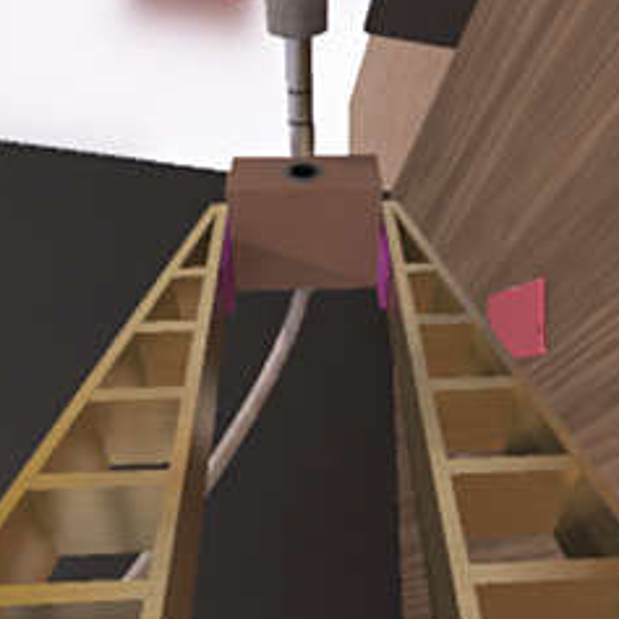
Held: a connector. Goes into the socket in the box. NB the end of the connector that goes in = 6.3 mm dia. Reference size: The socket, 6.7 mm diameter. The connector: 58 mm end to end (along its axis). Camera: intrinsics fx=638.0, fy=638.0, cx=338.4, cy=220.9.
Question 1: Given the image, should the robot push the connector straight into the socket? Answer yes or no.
Yes. It's lined up and straight, so guide it straight in.

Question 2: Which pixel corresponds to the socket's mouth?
[303, 171]

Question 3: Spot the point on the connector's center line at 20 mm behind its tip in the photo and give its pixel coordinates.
[299, 74]

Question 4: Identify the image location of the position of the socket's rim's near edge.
[303, 178]

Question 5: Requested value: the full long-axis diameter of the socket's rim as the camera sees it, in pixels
28

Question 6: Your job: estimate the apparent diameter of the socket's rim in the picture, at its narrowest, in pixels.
15

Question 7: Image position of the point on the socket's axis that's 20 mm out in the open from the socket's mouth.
[301, 94]

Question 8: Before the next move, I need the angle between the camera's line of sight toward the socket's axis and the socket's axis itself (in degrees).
58

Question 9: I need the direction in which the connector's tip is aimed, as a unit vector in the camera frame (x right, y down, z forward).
[0.00, 0.82, 0.57]

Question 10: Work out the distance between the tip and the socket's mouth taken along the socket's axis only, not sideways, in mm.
5

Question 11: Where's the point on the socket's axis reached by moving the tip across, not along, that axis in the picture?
[302, 154]

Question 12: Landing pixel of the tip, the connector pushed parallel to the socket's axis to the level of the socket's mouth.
[303, 171]

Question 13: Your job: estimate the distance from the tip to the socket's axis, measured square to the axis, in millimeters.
0
